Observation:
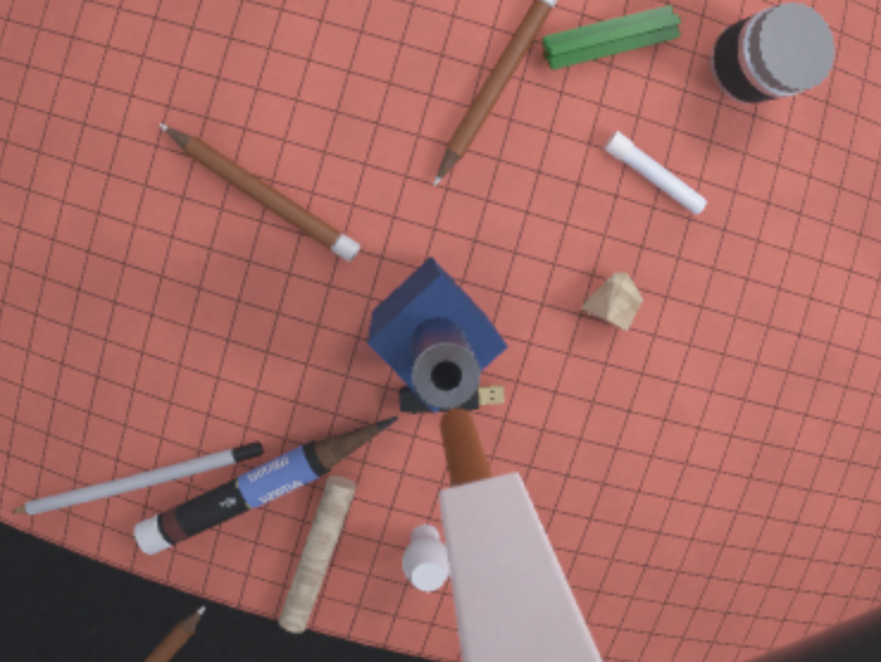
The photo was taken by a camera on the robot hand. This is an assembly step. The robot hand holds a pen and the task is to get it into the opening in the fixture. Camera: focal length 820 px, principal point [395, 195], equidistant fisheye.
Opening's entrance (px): [446, 376]
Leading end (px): [452, 408]
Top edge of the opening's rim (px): [446, 361]
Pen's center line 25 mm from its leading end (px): [458, 432]
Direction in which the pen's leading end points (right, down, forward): [0.00, 0.00, 1.00]
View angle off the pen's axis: 15°

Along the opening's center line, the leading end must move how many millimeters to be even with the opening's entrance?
Unclear from nearly end-on: about 10 to 37 mm. A side view would settle it.
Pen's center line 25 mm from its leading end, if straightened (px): [458, 433]
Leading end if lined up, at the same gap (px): [450, 389]
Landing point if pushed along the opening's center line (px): [448, 394]

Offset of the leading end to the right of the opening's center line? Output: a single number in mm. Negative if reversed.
0.7

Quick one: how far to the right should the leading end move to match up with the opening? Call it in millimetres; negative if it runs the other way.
-0.7

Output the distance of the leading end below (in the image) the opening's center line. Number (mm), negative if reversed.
5.8

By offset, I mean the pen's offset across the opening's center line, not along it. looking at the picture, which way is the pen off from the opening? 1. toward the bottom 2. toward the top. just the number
1
